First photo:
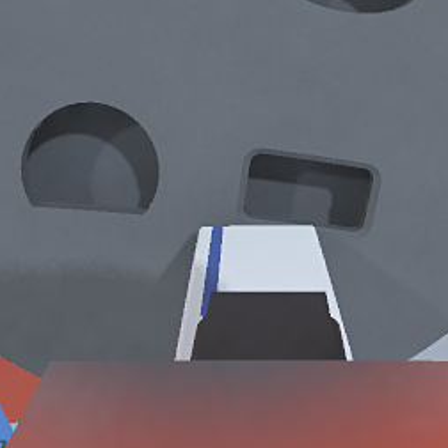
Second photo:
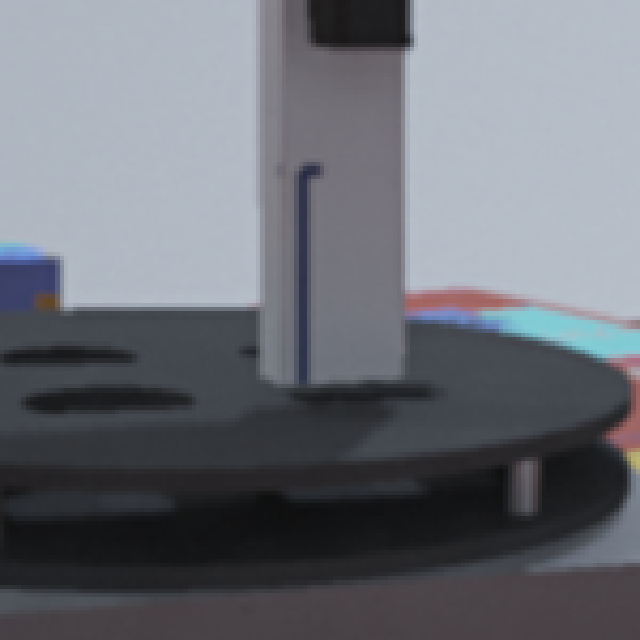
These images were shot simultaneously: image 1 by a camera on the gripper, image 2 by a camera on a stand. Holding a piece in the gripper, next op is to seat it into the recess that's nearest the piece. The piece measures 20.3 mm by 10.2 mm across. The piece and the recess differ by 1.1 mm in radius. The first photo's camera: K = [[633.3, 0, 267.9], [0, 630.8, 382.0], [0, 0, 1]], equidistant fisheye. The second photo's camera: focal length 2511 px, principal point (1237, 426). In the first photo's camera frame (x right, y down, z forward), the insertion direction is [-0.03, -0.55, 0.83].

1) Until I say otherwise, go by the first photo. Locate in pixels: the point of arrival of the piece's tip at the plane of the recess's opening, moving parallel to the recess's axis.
(256, 243)

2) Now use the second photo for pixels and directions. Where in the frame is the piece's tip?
(332, 378)

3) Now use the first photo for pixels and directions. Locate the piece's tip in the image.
(257, 252)

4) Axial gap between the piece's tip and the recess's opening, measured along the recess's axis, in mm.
4.6 mm

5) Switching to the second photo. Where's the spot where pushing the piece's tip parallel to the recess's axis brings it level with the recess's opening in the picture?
(332, 405)

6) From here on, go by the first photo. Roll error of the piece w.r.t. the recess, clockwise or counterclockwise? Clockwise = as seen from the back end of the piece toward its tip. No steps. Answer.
Counterclockwise

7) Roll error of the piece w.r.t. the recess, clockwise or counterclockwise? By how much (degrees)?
Counterclockwise, 8°

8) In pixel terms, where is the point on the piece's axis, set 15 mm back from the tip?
(259, 287)

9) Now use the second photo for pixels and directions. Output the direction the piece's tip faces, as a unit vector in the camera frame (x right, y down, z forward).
[-0.07, 0.98, 0.19]

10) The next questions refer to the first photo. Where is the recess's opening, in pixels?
(309, 195)

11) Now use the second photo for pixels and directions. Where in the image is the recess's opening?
(365, 391)

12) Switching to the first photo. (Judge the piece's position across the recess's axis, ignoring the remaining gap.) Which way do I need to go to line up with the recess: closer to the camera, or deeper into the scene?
Closer to the camera.

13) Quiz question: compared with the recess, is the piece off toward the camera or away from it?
Away from it

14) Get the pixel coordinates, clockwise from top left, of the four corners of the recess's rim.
(251, 153), (376, 172), (363, 235), (242, 219)

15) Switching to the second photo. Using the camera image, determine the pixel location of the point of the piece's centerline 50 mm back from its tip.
(333, 68)

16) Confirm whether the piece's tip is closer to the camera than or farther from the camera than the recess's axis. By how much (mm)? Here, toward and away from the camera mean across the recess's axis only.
Closer, 12.1 mm

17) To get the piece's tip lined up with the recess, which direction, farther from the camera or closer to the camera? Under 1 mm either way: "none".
Farther
